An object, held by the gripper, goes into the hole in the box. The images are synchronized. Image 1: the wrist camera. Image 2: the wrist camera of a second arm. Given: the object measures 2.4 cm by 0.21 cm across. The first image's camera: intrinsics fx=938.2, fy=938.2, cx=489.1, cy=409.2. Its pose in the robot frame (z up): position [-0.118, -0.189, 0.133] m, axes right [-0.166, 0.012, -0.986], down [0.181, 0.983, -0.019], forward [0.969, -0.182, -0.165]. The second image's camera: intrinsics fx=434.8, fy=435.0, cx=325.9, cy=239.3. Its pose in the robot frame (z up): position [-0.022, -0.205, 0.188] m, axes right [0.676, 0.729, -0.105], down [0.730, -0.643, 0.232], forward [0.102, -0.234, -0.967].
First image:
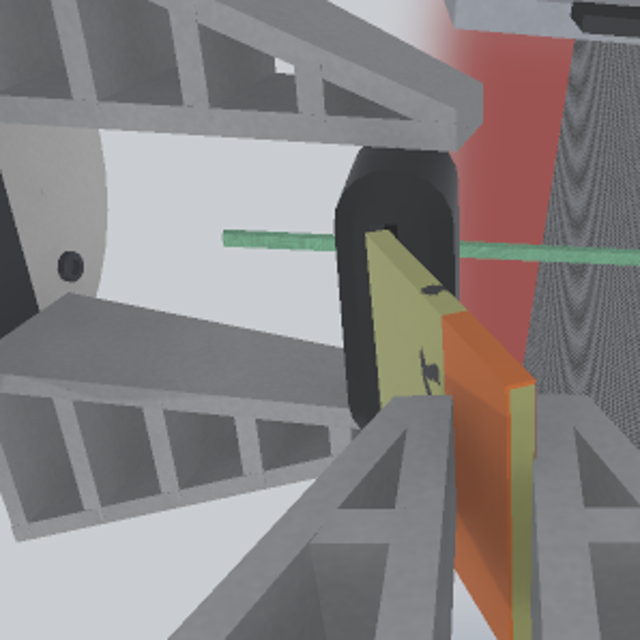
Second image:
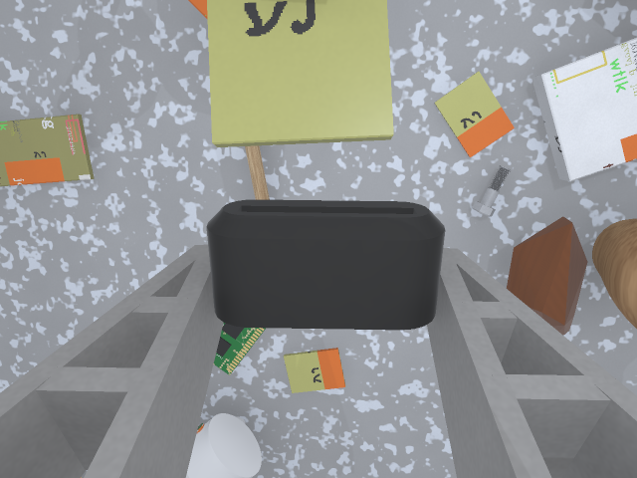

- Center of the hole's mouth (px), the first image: (388, 332)
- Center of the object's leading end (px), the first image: (385, 348)
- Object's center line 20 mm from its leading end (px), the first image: (460, 449)
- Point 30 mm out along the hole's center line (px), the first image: (352, 510)
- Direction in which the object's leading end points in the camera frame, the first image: [-0.39, -0.46, 0.80]
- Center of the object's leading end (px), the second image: (303, 142)
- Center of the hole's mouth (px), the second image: (327, 209)
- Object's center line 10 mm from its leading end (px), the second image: (300, 68)
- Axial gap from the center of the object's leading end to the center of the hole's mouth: 9 mm
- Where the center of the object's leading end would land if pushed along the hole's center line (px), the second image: (304, 207)
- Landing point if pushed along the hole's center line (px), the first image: (394, 305)

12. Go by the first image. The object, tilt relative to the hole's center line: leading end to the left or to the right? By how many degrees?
21.9° left

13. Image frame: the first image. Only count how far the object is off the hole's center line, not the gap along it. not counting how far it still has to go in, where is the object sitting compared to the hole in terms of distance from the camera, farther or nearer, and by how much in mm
nearer, 3 mm

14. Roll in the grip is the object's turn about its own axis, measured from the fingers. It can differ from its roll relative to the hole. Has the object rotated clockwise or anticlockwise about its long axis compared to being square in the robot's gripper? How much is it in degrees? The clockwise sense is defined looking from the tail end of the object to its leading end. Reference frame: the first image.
0.7° anticlockwise

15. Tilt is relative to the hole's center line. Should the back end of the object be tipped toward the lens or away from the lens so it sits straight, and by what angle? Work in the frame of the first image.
Away from the lens, 8.9°

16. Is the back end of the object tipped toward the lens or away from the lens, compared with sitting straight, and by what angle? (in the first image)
Toward the lens, 8.9°
